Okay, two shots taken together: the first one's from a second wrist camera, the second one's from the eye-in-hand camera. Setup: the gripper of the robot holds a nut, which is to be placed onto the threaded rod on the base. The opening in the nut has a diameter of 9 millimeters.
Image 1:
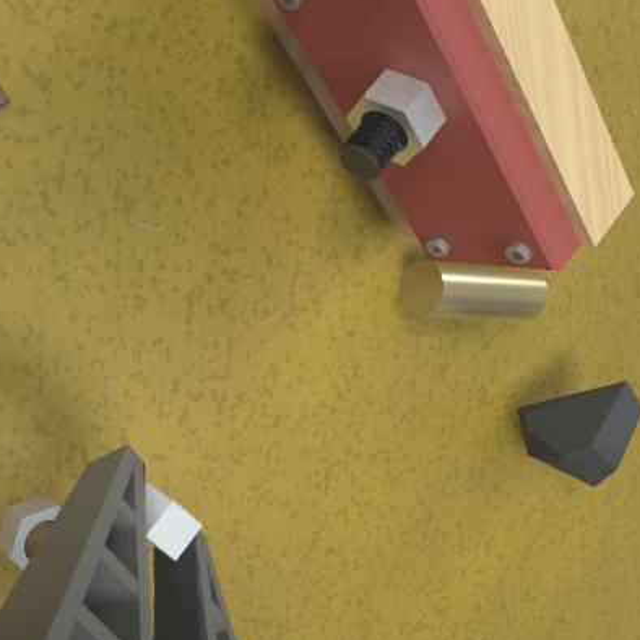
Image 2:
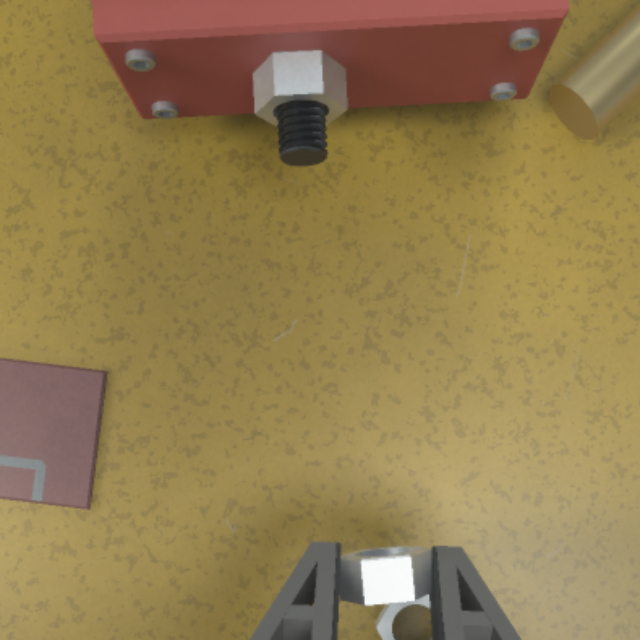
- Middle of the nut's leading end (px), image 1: [166, 498]
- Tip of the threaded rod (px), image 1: [357, 164]
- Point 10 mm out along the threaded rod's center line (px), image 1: [322, 208]
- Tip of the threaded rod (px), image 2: [303, 158]
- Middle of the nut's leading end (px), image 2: [383, 552]
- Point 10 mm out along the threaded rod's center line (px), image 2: [306, 221]
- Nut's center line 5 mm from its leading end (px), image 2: [386, 584]
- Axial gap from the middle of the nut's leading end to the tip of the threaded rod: 63 mm
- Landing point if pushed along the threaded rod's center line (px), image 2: [363, 147]
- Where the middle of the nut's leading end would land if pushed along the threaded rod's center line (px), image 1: [398, 206]
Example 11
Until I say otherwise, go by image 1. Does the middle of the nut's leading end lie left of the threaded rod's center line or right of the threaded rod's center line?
Right
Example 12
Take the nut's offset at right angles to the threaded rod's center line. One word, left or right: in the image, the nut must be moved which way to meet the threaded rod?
left
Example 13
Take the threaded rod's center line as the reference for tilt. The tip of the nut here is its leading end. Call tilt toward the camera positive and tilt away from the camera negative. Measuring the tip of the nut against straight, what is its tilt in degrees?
+3°
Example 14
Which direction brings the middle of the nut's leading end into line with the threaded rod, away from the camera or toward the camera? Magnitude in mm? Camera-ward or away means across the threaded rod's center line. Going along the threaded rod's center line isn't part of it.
Toward, 3 mm
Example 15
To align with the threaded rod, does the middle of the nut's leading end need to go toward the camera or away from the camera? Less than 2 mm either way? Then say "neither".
Toward
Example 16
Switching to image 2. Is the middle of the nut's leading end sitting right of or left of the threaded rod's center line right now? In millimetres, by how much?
Right, 9 mm
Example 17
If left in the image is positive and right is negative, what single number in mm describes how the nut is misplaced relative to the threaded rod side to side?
-9 mm
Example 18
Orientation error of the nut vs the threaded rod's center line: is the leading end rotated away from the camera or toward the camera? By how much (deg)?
Toward, 2°
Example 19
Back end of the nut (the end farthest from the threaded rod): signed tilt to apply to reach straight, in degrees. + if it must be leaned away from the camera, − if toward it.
-2°
